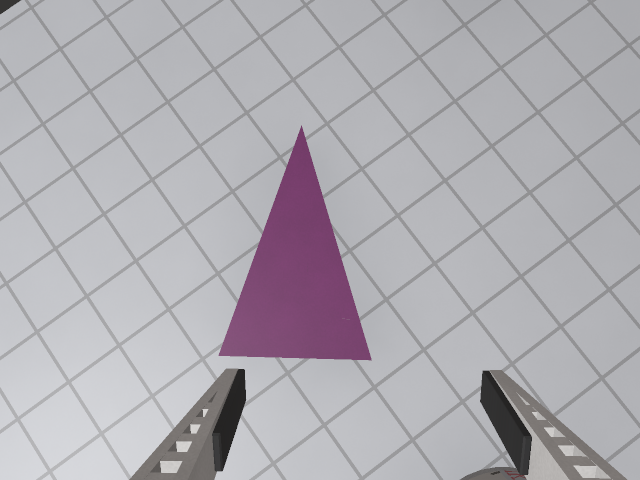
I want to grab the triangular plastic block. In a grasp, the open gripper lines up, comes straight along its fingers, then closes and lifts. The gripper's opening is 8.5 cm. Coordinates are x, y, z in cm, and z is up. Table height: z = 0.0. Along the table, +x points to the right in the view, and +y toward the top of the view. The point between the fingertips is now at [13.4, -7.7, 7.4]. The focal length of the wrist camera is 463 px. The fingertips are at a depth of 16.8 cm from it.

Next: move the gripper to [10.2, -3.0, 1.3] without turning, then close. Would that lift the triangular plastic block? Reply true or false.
true
